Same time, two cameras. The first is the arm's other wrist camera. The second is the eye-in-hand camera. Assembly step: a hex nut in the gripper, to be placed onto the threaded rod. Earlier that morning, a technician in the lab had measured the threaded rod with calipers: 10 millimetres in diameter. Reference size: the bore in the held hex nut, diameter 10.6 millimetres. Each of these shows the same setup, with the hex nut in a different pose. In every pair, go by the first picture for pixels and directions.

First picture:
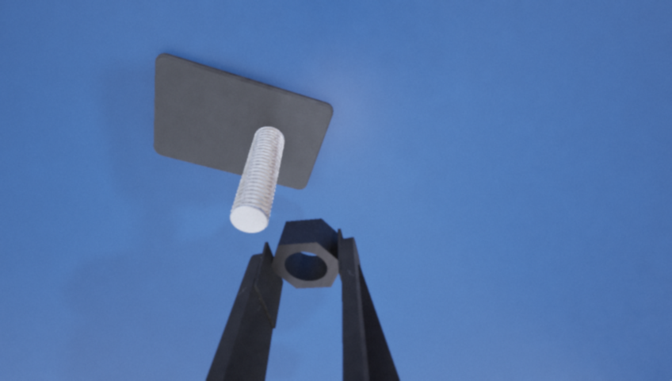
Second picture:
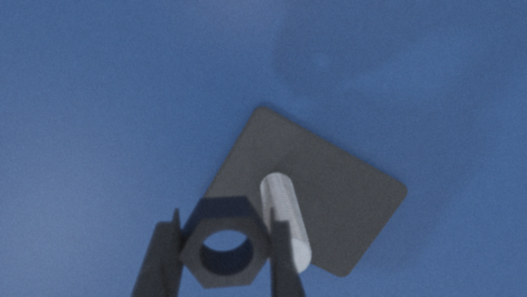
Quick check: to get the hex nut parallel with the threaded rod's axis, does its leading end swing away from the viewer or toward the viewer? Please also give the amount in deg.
toward, 1 degree
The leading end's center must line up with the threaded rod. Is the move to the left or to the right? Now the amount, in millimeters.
left, 16.6 mm
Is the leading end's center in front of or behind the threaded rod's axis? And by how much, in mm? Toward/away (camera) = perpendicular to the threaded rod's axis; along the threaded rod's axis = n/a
behind, 2.3 mm

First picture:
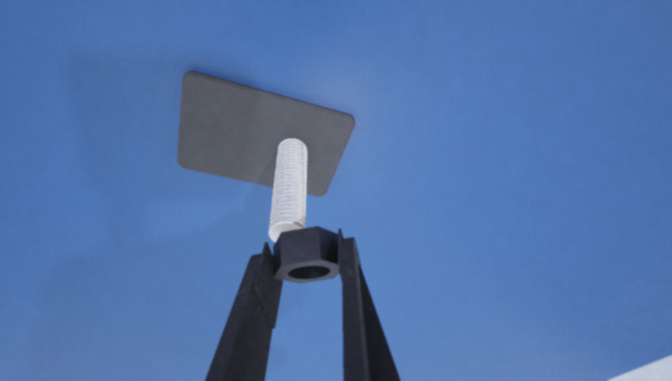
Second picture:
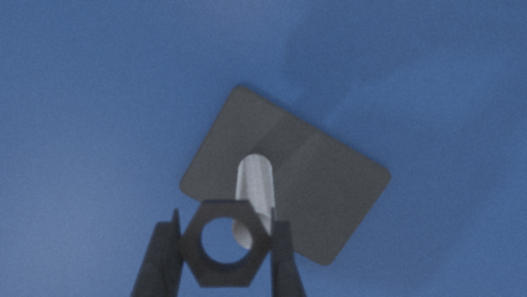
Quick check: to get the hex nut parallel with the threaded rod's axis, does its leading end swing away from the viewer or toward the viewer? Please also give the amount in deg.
away, 18 degrees
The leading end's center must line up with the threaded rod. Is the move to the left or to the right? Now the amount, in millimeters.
left, 5.4 mm
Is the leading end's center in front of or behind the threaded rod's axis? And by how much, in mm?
in front, 1.6 mm

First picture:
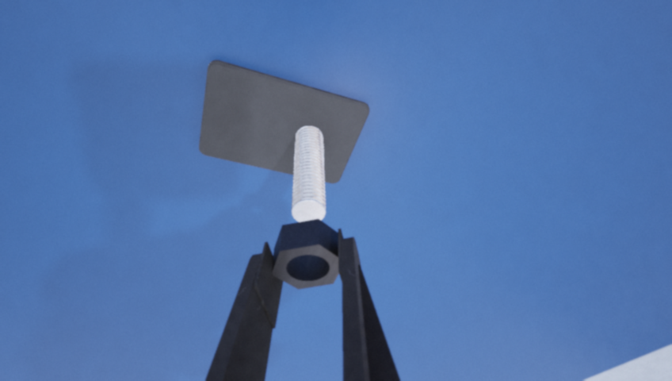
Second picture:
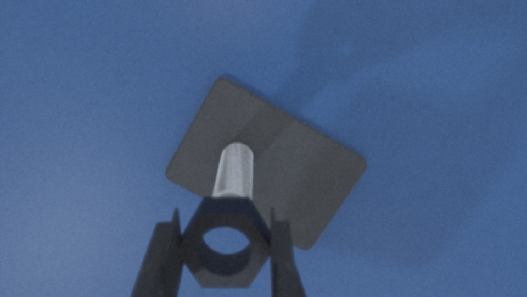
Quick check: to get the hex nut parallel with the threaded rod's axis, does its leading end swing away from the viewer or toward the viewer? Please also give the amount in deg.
0 degrees
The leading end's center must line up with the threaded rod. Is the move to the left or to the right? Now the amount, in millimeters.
0.0 mm
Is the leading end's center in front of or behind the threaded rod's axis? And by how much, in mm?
0.0 mm

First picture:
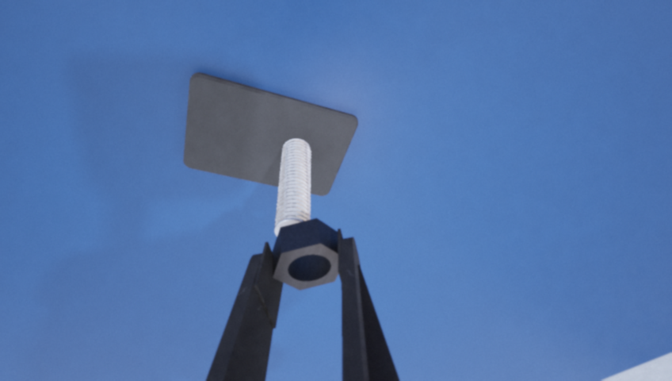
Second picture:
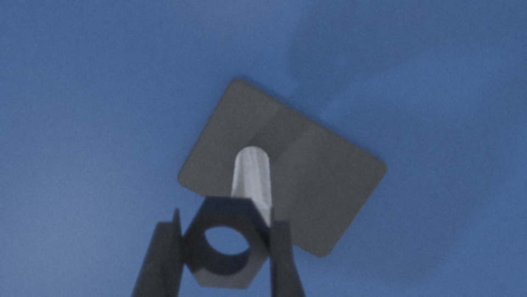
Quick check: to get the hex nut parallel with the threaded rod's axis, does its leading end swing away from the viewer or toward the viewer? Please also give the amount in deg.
toward, 1 degree
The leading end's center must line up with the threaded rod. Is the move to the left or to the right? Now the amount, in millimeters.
left, 3.9 mm
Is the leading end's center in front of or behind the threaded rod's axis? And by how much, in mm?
in front, 1.8 mm

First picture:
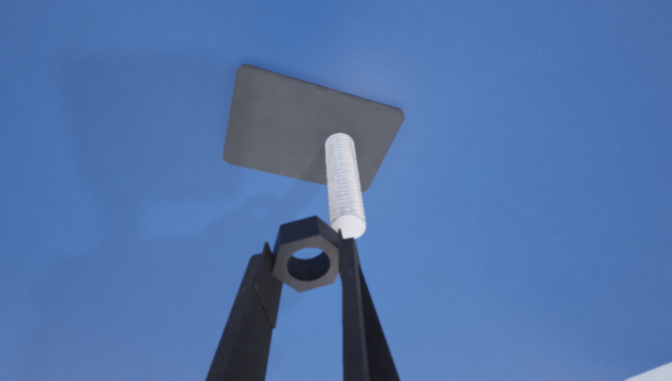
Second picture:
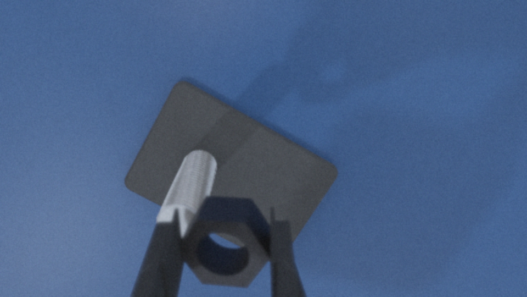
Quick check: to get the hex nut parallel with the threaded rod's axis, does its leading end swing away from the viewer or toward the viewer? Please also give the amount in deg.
toward, 12 degrees
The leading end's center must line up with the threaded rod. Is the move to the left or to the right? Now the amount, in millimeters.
right, 11.0 mm
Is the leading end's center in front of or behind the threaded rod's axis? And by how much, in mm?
behind, 2.6 mm

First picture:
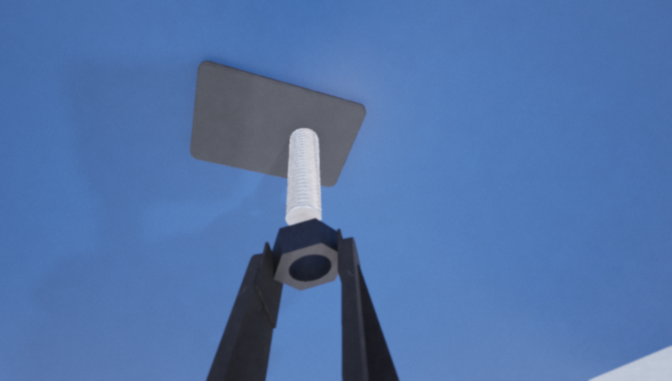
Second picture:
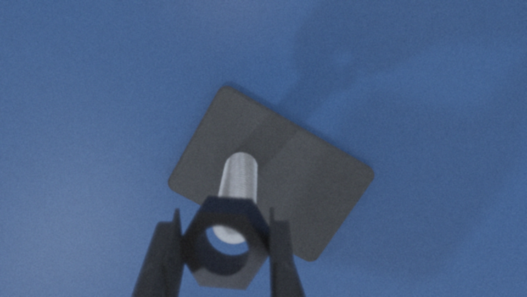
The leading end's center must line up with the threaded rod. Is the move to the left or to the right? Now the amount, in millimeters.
left, 0.5 mm
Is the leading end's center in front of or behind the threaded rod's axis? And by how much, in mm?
behind, 1.7 mm
